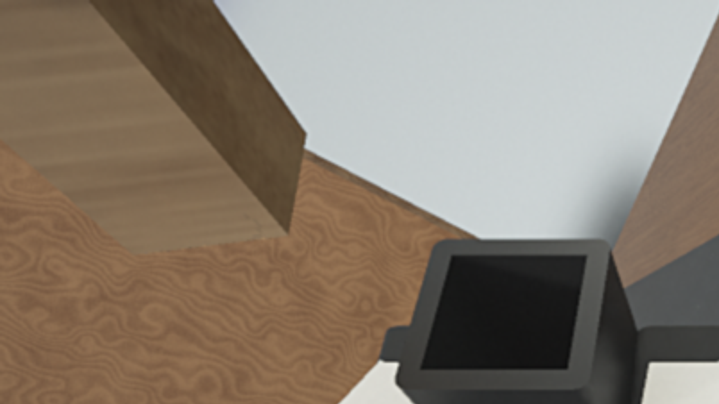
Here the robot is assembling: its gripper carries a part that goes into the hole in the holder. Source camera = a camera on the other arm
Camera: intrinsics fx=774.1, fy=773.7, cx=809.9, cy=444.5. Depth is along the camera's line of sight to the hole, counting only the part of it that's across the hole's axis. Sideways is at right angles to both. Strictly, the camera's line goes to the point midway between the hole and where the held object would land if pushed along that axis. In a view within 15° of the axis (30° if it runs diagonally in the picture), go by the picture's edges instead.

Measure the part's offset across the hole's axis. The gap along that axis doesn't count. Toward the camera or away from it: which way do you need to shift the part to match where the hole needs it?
Toward
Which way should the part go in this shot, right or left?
It should go right.
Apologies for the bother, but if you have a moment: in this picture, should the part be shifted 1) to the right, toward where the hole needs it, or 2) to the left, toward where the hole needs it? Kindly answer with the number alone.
1
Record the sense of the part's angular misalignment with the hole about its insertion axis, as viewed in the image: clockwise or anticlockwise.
anticlockwise
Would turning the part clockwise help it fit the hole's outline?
Yes.
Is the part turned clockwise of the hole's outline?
No.
